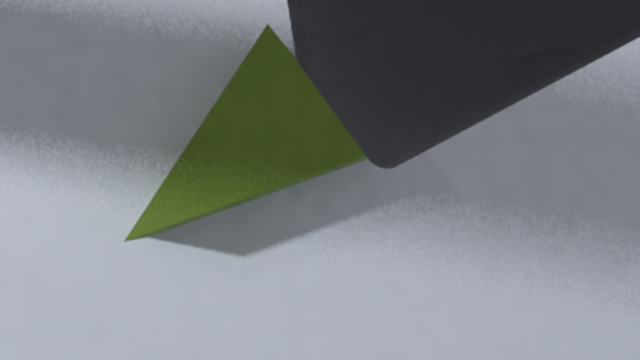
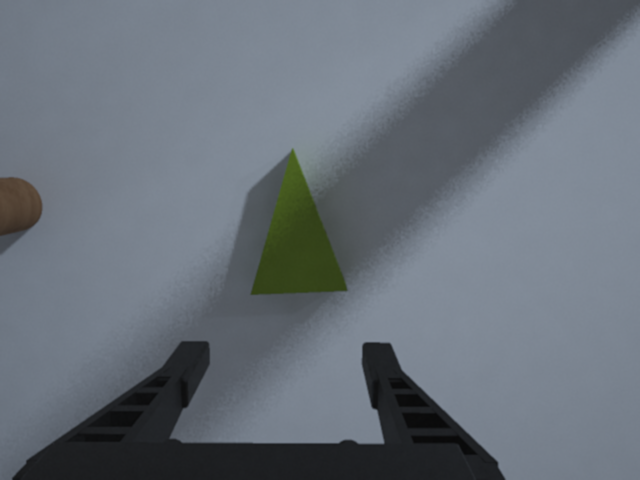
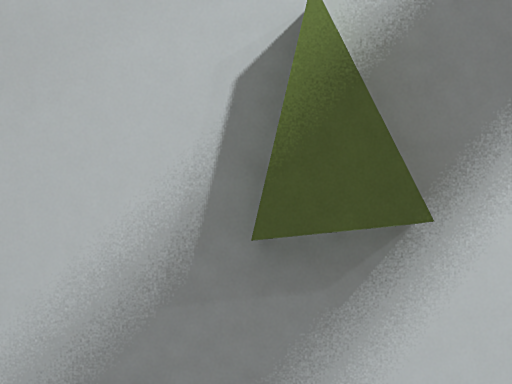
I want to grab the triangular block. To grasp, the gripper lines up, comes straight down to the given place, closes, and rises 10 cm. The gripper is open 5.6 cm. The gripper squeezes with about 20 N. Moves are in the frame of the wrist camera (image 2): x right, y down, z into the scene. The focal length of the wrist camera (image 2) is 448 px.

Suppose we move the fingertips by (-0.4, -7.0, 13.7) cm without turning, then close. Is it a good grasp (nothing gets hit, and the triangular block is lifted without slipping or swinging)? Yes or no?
Yes
